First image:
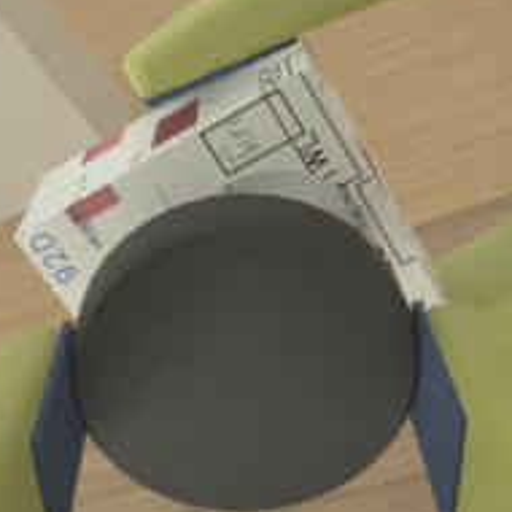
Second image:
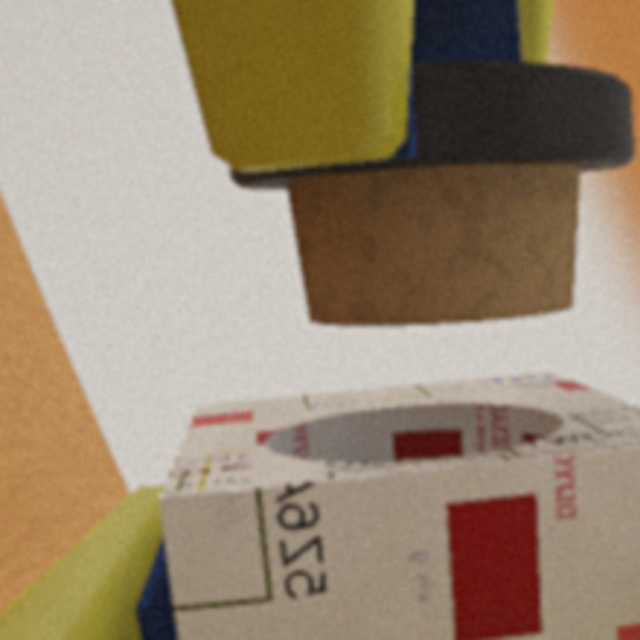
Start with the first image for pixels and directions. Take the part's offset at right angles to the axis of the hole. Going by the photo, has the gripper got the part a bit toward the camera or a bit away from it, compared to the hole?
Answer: A bit toward the camera, 2.0 mm.
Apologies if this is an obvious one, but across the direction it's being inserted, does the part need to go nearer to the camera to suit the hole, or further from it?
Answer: further
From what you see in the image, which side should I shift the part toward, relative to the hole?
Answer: The right
